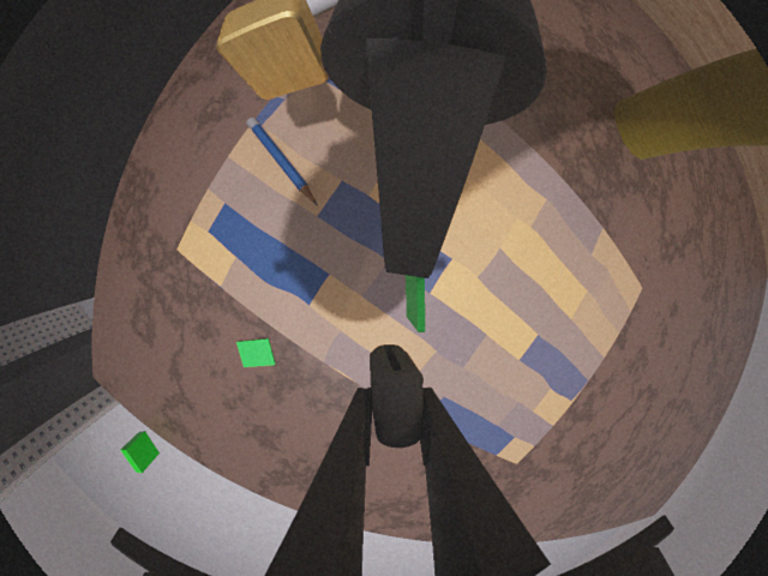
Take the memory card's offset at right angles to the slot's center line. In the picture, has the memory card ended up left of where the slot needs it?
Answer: No
